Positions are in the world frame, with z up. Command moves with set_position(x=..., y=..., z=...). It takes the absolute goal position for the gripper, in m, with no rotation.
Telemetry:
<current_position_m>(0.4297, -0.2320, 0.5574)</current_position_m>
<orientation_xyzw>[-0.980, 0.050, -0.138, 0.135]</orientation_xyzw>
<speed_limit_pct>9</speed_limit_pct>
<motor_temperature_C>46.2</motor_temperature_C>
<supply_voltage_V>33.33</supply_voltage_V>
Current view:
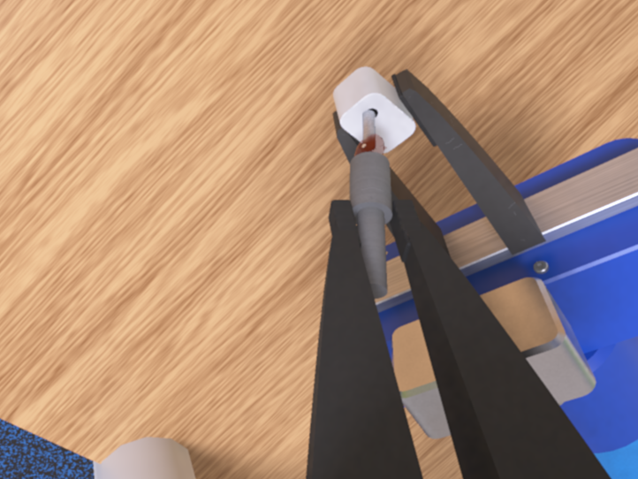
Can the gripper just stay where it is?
set_position(x=0.4297, y=-0.2320, z=0.5574)
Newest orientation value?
[-0.980, 0.050, -0.138, 0.135]
